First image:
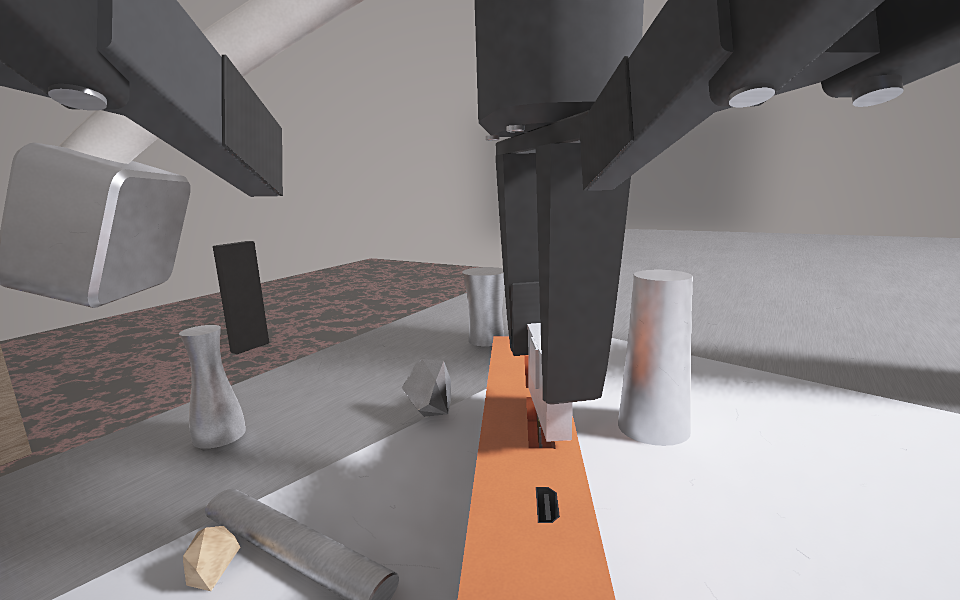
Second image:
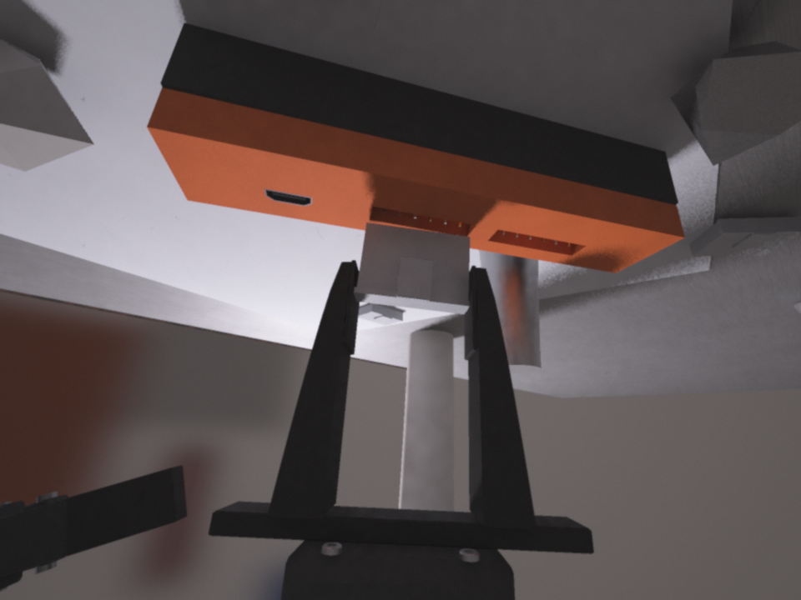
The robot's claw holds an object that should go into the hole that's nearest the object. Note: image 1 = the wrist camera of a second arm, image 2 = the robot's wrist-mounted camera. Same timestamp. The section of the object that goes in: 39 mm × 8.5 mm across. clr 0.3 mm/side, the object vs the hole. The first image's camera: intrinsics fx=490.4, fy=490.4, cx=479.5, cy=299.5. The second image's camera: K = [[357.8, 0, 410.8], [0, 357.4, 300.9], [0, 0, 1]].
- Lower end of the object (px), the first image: (547, 412)
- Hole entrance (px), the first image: (539, 420)
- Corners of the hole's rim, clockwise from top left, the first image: (526, 397), (548, 397), (555, 448), (528, 448)
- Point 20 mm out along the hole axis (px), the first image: (539, 370)
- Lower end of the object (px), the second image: (417, 235)
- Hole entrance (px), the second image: (422, 222)
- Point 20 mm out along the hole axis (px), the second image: (421, 270)
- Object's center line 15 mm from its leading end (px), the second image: (414, 270)
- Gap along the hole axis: 4 mm
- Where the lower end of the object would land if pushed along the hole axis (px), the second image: (417, 226)
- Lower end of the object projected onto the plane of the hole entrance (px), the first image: (547, 421)
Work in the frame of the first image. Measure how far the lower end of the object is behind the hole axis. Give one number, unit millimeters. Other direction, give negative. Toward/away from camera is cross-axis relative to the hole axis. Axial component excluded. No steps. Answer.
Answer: -1
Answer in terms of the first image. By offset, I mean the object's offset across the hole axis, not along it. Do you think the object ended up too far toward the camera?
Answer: Yes
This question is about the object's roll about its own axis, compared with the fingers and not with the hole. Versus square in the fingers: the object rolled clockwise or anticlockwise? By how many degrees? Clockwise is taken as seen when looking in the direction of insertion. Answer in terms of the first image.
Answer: 6° clockwise
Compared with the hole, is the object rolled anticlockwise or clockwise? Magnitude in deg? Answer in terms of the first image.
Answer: 7° anticlockwise
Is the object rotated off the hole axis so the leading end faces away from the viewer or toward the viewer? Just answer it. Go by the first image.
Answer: Away
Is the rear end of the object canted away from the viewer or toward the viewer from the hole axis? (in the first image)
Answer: Toward
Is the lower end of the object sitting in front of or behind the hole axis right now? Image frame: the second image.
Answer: Behind
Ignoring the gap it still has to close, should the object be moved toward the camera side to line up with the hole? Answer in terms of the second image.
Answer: Yes
